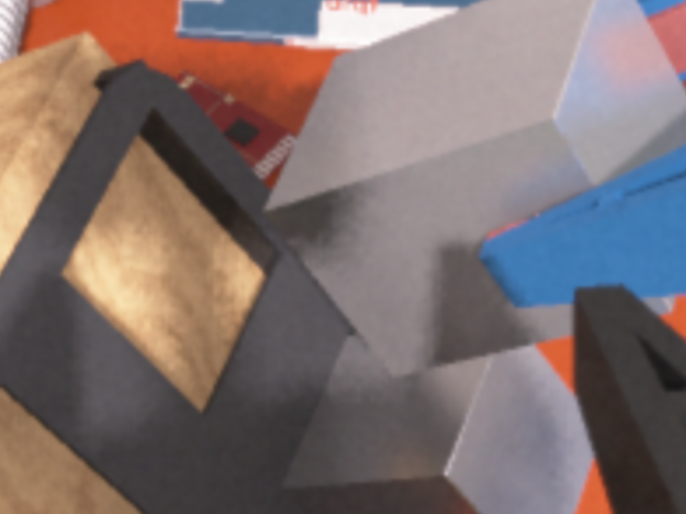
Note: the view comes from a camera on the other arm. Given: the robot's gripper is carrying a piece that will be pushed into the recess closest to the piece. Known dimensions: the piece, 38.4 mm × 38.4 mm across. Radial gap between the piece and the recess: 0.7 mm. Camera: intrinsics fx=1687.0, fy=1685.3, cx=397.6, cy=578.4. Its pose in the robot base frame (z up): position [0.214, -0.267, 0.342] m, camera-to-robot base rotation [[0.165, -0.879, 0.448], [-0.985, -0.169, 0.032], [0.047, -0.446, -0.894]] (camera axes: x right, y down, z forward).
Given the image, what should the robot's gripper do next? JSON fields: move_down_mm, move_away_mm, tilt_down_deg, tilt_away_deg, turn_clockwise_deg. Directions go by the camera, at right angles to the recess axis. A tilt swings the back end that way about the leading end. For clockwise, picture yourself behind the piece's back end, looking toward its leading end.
{"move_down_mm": 1.0, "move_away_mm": -3.7, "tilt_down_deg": 4, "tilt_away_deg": -5, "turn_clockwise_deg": -4}
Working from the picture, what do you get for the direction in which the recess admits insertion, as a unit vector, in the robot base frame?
[0.13, 0.78, -0.61]
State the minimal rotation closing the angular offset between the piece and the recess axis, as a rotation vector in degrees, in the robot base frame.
[-1, -4, -5]
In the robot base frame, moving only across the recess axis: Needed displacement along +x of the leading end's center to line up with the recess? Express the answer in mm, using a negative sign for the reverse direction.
-3.2
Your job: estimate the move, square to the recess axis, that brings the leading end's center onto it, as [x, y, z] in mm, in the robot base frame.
[-3.2, 1.5, 1.3]
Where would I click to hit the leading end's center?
[363, 217]
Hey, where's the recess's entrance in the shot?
[179, 262]
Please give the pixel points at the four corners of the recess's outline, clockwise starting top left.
[152, 105], [282, 253], [205, 415], [61, 273]
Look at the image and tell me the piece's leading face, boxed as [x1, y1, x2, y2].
[261, 56, 450, 377]
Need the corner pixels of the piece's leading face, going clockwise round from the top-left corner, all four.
[334, 56], [450, 223], [392, 377], [261, 212]
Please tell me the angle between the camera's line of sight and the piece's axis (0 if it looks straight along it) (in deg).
56°
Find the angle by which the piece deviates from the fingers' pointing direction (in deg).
4°
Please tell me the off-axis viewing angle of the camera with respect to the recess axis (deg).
45°
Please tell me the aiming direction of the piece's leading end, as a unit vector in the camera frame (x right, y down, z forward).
[-0.81, 0.12, 0.58]
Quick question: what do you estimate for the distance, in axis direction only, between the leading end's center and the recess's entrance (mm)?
41.2 mm
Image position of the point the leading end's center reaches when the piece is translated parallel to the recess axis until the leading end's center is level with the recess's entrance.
[192, 254]
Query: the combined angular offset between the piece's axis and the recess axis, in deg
6°
